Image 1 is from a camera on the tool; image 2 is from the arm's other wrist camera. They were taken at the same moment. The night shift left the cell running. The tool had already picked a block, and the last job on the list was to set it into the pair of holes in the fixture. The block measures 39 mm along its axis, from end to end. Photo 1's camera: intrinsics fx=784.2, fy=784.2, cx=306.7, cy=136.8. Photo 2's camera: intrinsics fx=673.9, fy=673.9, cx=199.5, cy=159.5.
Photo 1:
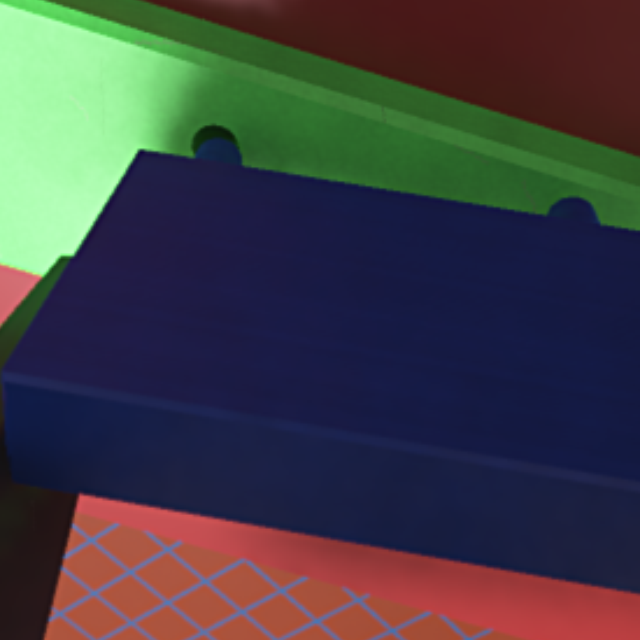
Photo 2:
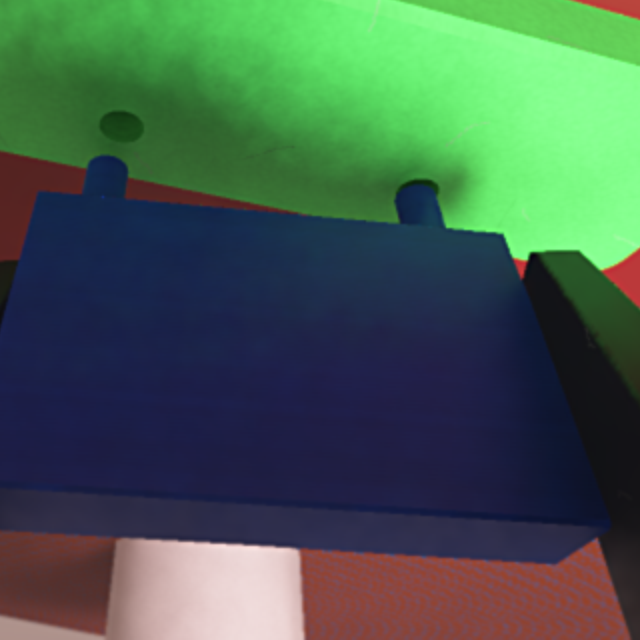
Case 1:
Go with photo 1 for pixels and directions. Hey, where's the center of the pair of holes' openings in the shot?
(380, 197)
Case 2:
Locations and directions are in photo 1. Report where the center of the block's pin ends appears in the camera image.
(394, 184)
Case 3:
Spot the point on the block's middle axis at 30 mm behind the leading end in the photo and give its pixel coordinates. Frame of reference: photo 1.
(392, 392)
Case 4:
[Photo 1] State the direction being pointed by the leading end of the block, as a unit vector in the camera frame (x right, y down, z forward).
[0.10, -0.46, 0.88]
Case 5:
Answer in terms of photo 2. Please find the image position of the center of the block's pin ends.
(263, 181)
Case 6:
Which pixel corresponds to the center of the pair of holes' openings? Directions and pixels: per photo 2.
(275, 161)
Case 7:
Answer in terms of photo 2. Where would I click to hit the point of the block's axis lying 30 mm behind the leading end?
(278, 417)
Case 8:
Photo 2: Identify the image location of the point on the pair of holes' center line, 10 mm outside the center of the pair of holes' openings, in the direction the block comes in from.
(278, 227)
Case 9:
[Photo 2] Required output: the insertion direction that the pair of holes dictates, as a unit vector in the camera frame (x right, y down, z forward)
[0.04, -0.74, 0.67]
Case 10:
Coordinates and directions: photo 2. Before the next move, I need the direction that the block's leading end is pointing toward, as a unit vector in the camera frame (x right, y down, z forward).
[0.02, -0.69, 0.73]
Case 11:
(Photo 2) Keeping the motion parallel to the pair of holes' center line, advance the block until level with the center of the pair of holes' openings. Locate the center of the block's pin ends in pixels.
(263, 173)
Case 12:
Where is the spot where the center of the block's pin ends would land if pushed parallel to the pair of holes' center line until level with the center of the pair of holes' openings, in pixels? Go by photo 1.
(393, 179)
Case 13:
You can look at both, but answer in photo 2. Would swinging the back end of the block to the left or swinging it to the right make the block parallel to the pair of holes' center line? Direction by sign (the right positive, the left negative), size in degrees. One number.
-2
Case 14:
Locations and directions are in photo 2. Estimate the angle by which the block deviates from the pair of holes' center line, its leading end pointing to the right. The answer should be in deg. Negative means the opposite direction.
-2
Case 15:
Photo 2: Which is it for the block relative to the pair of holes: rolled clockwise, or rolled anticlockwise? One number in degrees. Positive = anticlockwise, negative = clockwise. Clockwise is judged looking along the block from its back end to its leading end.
9
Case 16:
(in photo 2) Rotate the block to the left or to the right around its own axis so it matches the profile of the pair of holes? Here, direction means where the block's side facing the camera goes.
Right
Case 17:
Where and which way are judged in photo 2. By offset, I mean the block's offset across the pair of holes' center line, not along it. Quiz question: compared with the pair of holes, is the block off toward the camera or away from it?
Away from it
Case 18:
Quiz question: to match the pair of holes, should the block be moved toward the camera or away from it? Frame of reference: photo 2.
Toward it
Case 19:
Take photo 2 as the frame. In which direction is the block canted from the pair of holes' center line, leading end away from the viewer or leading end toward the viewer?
Away
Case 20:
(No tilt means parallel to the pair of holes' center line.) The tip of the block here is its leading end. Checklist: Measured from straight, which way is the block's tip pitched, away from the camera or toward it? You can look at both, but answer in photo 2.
The tip is pitched 4° away from the camera.
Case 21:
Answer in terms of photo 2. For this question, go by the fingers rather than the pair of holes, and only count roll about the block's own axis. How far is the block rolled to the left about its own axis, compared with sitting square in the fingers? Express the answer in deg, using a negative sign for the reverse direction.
-12
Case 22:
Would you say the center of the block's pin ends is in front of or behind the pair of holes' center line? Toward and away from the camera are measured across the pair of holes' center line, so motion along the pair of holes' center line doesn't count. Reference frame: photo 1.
In front
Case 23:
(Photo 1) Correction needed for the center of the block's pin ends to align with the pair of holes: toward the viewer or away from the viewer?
Away
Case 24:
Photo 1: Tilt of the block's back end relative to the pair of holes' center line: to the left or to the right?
Left
